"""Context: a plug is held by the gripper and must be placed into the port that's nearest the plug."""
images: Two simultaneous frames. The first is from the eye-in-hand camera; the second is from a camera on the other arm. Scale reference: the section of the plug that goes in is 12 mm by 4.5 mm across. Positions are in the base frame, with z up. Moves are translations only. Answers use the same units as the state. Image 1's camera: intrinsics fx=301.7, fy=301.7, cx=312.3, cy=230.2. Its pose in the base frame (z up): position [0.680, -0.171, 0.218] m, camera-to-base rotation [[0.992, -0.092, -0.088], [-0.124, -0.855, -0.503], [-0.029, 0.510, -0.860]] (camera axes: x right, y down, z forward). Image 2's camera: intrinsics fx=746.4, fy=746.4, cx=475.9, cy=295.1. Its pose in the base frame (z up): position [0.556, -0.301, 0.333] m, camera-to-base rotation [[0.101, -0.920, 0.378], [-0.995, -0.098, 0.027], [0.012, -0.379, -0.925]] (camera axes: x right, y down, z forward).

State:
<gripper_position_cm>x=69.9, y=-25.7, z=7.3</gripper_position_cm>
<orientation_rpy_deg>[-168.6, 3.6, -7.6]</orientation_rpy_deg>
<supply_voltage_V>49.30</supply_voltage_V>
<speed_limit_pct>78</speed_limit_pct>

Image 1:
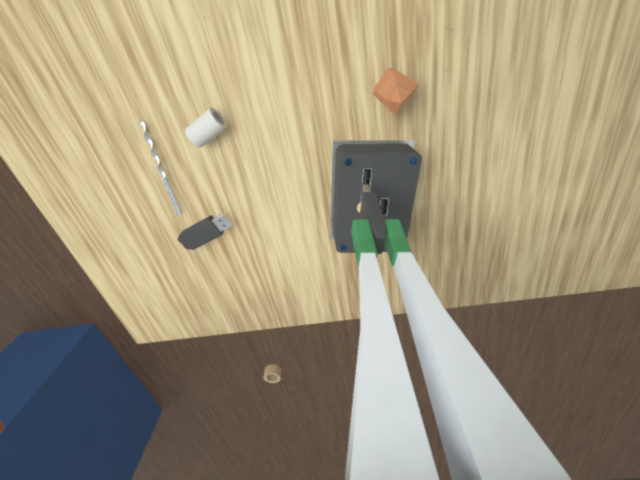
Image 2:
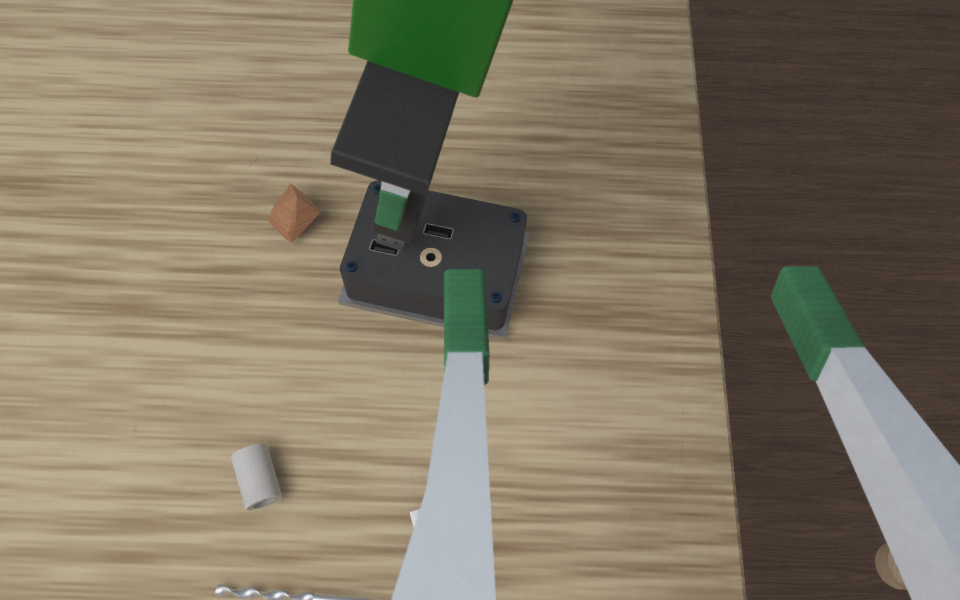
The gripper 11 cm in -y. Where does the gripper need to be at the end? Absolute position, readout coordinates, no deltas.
x=69.9, y=-36.7, z=7.3
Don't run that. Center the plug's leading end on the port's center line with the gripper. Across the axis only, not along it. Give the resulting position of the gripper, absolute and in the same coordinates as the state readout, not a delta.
x=70.3, y=-25.3, z=7.3
